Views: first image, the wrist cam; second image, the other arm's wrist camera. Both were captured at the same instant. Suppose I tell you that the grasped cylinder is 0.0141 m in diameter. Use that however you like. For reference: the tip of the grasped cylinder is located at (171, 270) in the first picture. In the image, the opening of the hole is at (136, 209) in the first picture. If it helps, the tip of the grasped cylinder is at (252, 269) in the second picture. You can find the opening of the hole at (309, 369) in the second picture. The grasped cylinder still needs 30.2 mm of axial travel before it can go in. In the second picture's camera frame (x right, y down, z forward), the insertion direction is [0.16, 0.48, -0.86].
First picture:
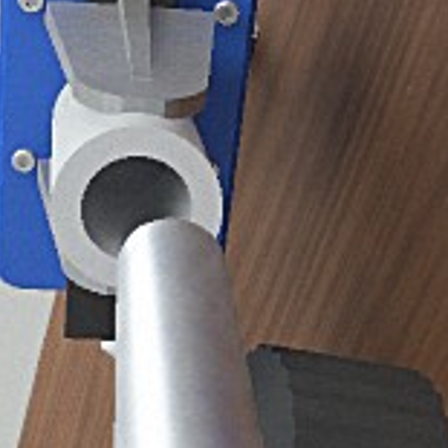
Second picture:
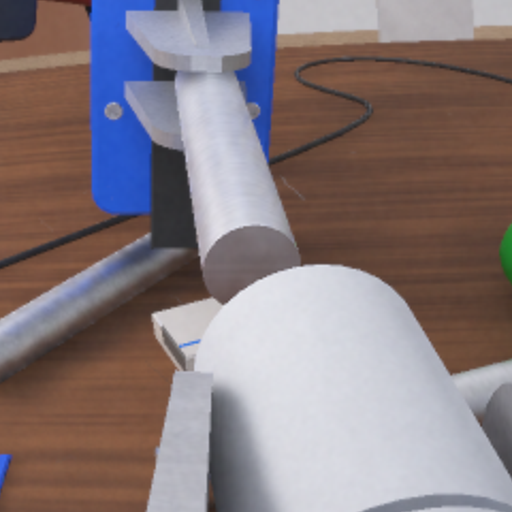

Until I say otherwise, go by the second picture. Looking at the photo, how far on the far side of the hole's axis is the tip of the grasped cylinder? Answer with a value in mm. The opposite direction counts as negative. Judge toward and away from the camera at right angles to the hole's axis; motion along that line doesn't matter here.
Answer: 1.8
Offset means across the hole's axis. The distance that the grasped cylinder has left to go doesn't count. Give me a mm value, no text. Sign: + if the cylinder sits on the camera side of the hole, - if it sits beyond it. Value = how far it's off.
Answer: -1.8
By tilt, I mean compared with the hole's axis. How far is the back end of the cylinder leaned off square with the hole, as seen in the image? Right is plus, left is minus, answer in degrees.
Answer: 2°
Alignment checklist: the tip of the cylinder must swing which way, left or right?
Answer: right
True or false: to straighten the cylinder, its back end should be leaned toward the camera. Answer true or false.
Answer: false
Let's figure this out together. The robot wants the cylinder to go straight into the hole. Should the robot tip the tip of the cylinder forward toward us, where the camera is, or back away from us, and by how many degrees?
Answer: Forward toward us, 2 degrees.
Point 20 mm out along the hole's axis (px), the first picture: (145, 254)
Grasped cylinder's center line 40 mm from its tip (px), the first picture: (186, 423)
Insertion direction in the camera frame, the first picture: [-0.02, -0.46, 0.89]
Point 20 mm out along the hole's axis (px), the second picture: (278, 286)
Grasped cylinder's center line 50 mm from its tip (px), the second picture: (220, 142)
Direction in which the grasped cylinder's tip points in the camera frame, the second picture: [0.13, 0.51, -0.85]
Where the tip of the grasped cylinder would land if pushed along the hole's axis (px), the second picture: (292, 389)
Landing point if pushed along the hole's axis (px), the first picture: (154, 199)
